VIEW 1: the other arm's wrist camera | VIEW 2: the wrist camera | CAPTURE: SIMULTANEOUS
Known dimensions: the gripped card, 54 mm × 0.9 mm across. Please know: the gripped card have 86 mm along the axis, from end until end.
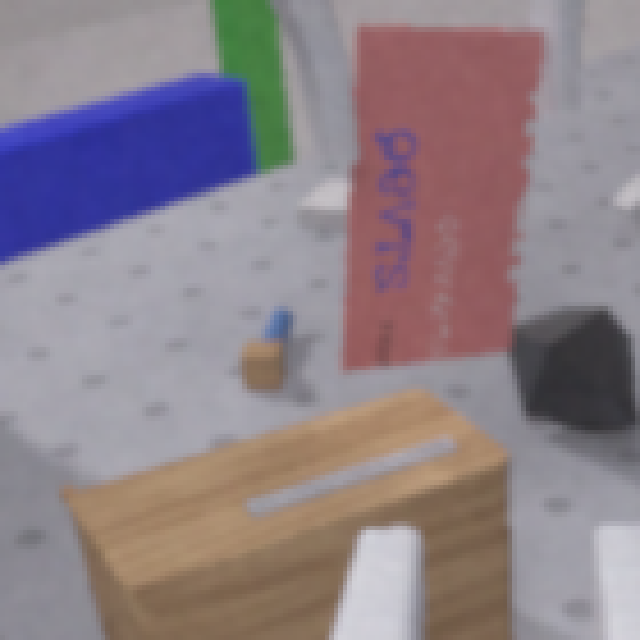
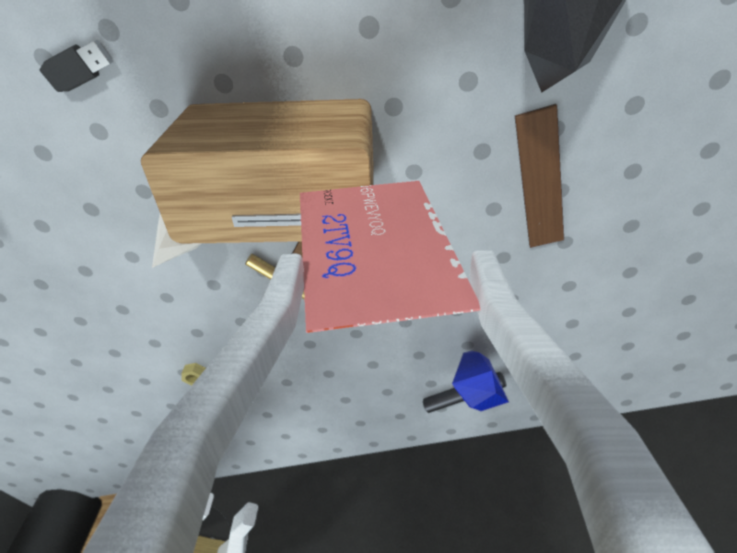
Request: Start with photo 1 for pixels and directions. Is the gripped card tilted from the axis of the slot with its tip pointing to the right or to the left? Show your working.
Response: Tip at (428, 361)
50 mm back along its center line: (443, 178)
If it were straight, that would be at (417, 182)
The difference has a component of 26.6 px to the right
At about 3.88 px/mm, that's 26.6 / 3.88 = 6.9 mm
Its back end leans asin(6.9 / 50) = 8° that way, so its tip points to the left
Final answer: Left

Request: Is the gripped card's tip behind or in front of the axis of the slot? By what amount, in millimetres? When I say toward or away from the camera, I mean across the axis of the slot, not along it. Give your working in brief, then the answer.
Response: Photo 1: tip at (428, 361), slot at (353, 473)
Photo 2: tip at (360, 187), slot at (290, 220)
Let g be the gap along the axis, d the offset away from photo 1's camera, and s the offset to the right in photo 1
s ≈ 22.4 mm
In photo 1 it looks 28.9 mm out along the axis: 0.86 g + 0.5 d - 0.02 s = 28.9
In photo 2 it looks -23.1 mm out along the axis: 0.57 g - 0.82 d + 0.07 s = -23.1
Solving: g = 11.8 mm, d = 38.3 mm
Final answer: 38.3 mm behind

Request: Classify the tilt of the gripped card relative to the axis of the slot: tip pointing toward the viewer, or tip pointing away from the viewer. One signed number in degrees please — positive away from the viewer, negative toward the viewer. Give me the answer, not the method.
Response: -5
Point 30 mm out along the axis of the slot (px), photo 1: (342, 367)
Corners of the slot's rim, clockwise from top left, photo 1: (260, 502), (439, 444), (441, 445), (262, 504)
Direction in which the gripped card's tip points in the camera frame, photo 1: [-0.09, 0.86, 0.51]
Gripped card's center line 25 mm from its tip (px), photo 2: (367, 216)
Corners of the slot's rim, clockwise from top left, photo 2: (239, 220), (341, 218), (341, 220), (239, 222)
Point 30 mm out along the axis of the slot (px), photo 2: (280, 256)
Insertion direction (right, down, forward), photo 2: [0.02, -0.64, 0.76]
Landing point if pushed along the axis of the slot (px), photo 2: (360, 174)
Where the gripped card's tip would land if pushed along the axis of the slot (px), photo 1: (430, 399)

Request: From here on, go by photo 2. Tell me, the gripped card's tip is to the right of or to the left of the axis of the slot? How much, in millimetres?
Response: 29.5 mm right

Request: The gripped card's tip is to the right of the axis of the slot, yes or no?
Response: Yes

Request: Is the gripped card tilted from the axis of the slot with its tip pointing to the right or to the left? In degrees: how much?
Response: 9° left

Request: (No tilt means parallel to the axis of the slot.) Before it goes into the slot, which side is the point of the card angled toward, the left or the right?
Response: It's angled toward the left.
